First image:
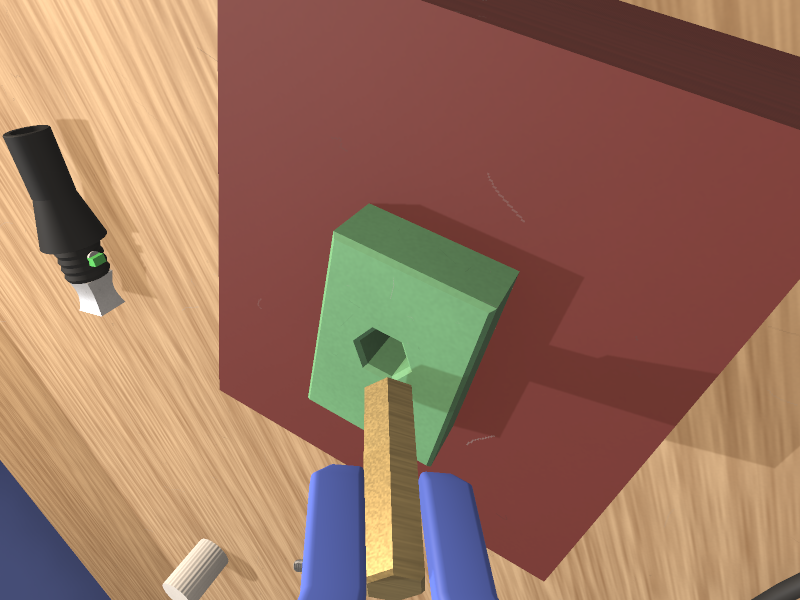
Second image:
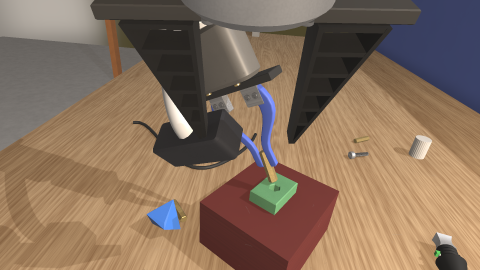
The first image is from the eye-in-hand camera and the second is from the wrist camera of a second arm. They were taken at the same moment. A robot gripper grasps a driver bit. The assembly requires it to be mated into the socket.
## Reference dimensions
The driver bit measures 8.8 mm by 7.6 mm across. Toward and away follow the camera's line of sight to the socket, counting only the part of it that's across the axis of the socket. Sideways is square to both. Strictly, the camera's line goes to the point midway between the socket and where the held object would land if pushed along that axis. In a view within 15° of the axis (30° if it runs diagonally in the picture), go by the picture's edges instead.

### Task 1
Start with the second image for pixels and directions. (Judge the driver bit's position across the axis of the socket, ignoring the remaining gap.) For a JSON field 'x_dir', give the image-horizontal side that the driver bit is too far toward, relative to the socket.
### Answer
left
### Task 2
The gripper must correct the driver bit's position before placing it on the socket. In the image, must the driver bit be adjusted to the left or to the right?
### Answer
To the right
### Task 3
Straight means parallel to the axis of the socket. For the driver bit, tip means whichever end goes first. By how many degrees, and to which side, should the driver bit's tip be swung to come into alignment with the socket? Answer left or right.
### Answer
26 degrees, left
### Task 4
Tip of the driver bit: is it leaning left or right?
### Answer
Right.
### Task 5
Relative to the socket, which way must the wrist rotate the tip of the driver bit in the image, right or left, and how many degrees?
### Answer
Left, 26 degrees
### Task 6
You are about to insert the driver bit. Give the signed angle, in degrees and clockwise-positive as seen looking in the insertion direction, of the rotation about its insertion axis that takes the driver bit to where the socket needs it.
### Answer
-17°
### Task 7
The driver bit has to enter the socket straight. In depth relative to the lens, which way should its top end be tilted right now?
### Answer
Toward the lens
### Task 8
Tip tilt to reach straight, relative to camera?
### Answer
13° away from the camera.
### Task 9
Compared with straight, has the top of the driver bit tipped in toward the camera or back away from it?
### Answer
It has tipped 13 degrees back away from the camera.
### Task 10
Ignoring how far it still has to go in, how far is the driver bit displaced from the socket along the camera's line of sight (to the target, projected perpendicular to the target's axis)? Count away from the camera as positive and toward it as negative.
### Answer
+4.5 mm
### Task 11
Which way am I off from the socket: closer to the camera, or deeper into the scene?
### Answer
Deeper into the scene.
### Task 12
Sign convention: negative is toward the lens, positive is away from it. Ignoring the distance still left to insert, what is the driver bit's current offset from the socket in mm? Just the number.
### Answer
4.5
